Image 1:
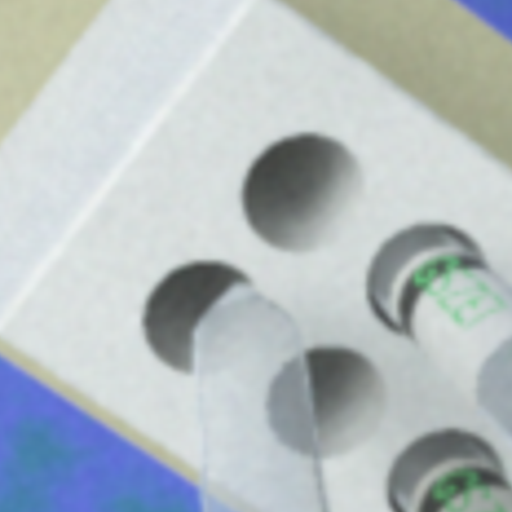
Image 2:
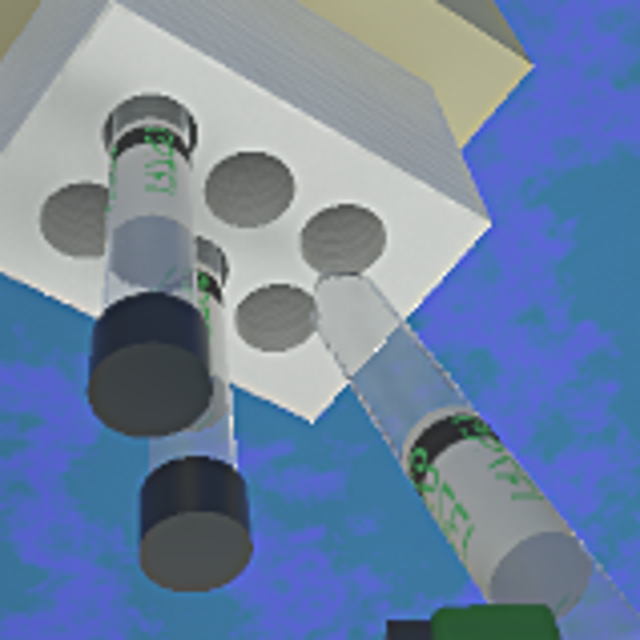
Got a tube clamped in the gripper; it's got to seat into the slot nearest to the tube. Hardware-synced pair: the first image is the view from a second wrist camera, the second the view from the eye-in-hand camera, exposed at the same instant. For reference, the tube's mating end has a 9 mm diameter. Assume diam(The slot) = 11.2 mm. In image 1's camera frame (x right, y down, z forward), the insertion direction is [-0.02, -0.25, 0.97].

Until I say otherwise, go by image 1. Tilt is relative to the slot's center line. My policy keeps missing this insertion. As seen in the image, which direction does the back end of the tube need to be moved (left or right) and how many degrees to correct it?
Right, 10 degrees

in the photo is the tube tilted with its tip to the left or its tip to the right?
right

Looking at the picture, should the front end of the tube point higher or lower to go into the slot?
lower

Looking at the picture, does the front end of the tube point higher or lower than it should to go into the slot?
higher

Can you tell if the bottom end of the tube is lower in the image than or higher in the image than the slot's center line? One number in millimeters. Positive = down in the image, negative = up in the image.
-3.4

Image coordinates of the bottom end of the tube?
[242, 294]

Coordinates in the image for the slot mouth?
[203, 318]

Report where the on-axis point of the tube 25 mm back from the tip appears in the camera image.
[260, 467]

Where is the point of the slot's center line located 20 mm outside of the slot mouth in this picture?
[259, 408]

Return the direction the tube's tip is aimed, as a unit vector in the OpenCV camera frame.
[0.15, -0.43, 0.89]

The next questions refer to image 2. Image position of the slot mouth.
[342, 241]

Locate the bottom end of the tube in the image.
[325, 278]

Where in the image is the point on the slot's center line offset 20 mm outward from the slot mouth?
[367, 343]

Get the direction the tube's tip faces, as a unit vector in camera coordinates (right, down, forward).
[-0.27, -0.25, 0.93]

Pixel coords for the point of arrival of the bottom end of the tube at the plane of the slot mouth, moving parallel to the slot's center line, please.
[322, 264]

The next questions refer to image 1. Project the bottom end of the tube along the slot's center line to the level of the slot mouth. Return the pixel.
[233, 282]

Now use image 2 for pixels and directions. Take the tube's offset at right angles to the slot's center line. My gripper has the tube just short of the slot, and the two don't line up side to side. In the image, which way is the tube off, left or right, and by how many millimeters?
Left, 3.2 mm

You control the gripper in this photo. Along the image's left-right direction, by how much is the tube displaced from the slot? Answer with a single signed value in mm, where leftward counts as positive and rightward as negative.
+3.2 mm

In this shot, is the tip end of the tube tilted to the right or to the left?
It's tilted to the left.

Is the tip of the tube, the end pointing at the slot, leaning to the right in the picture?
No
